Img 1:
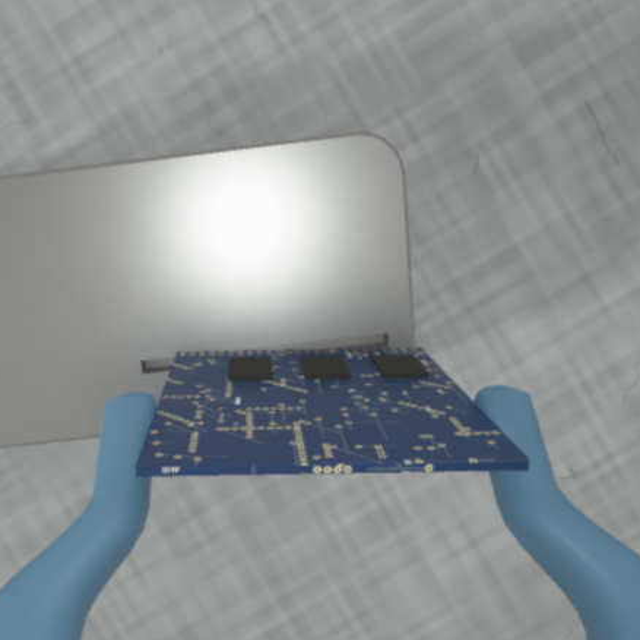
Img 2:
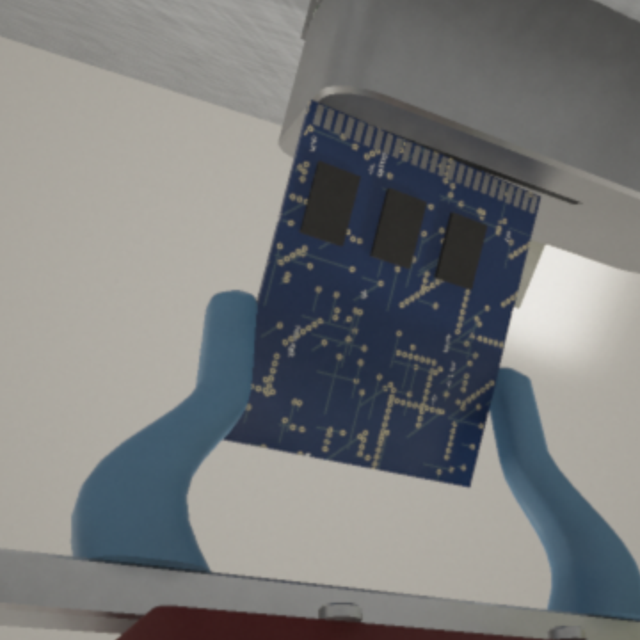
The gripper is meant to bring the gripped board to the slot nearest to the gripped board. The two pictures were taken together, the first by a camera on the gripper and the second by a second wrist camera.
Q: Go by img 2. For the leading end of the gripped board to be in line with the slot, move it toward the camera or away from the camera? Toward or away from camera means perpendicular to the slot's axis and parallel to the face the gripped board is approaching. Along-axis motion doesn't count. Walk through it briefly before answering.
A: Leading end at [433, 152], slot at [465, 162]
Gap along the axis ≈ 0.4 mm
Pushed straight in, it lands at [433, 149]
Its miss has a component of 5.4 px toward the camera
Scale that way ≈ 1.64 px/mm
Offset = 5.4 / 1.64 = 3.3 mm
Answer: Away

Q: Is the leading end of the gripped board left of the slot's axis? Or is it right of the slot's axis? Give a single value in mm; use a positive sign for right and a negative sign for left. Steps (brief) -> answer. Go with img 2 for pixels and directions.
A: Leading end at [433, 152], slot at [465, 162]
Gap along the axis ≈ 0.4 mm
Pushed straight in, it lands at [433, 149]
Its miss has a component of 34.2 px left
Scale that way ≈ 5.28 px/mm
Offset = 34.2 / 5.28 = 6.5 mm
Answer: -6.5

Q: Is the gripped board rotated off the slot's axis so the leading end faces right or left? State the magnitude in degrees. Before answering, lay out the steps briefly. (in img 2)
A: Leading end at [433, 152]
50 mm back along its center line: [368, 409]
If it were straight, that would be at [364, 406]
The difference has a component of 5.7 px right
At about 5.32 px/mm, that's 5.7 / 5.32 = 1.1 mm
Its back end leans asin(1.1 / 50) = 1° that way, so its leading end points left
Answer: Left, 1°

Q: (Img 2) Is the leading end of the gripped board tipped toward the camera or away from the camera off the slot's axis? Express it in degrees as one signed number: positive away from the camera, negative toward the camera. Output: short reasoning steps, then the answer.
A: If it were straight, the gripped board would be seen about 73° from end-on
It's seen about 69° from end-on
Its back end leans 73 - 69 = 4° toward the camera, so its leading end points away from the camera
Answer: 4

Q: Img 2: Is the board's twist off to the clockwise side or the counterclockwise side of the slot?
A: clockwise

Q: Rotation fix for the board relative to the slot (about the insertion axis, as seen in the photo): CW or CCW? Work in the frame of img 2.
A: CCW
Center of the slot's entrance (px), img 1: [264, 353]
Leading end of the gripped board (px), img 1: [298, 352]
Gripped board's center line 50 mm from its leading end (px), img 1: [323, 438]
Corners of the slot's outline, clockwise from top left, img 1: [140, 360], [388, 332], [389, 346], [142, 374]
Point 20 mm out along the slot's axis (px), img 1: [265, 373]
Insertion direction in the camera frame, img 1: [0.02, -0.24, 0.97]
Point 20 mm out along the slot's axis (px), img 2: [438, 263]
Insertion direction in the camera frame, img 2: [0.26, -0.97, -0.03]
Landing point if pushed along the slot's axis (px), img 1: [298, 352]

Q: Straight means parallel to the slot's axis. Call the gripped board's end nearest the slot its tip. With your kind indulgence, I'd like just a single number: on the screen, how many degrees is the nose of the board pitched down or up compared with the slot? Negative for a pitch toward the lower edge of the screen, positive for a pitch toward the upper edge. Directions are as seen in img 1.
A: +4°

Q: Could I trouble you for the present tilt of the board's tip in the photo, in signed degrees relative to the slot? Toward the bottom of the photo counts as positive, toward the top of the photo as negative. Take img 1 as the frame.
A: -4°
